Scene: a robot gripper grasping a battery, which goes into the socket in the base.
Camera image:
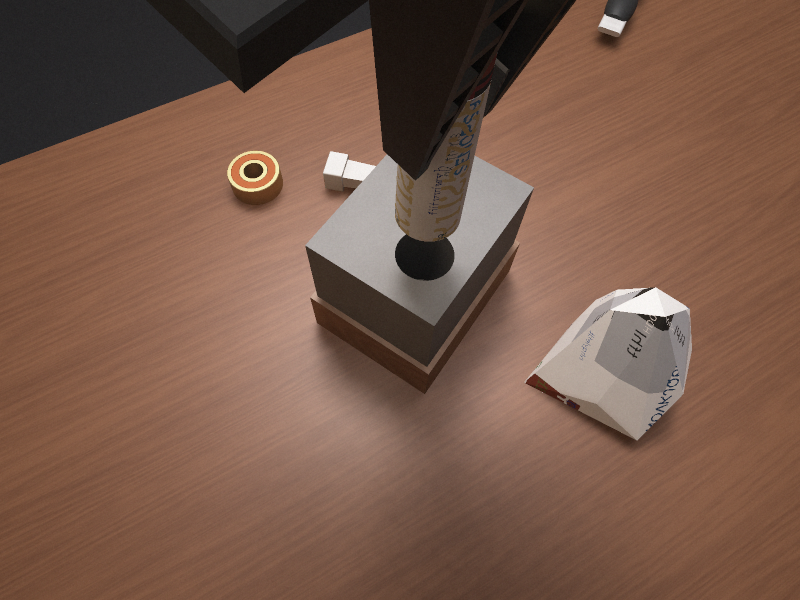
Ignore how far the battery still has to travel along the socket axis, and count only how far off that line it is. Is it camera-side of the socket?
Yes.
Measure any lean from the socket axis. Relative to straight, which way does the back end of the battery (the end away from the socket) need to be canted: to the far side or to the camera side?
Camera side
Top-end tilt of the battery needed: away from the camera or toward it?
The top end needs tilting 2° toward the camera.
